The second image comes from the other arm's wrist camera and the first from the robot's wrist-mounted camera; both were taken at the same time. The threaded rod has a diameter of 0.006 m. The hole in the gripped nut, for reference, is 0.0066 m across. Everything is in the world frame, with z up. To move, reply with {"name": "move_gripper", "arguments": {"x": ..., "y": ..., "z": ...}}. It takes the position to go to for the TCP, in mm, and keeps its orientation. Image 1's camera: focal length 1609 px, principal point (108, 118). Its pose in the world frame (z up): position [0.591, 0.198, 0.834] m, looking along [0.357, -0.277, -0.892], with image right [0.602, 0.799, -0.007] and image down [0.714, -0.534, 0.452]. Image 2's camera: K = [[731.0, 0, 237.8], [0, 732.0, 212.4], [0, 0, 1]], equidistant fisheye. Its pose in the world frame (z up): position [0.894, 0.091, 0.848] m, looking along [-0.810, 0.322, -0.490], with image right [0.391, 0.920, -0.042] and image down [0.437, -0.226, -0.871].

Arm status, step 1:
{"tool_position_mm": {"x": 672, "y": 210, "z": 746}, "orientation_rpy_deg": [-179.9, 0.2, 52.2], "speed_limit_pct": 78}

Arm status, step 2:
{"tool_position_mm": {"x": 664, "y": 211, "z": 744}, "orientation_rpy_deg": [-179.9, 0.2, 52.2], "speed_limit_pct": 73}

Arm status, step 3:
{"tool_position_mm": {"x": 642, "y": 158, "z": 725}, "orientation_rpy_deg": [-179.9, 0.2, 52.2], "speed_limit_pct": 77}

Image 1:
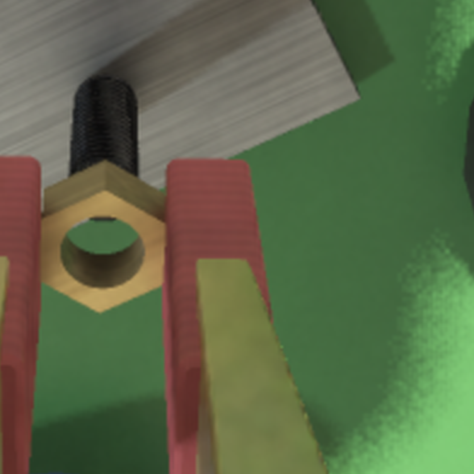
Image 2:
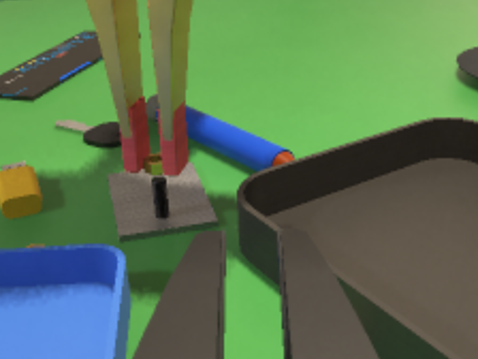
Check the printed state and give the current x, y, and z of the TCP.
{"x": 642, "y": 158, "z": 725}
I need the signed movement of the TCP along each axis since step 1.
{"x": -30, "y": -52, "z": -21}
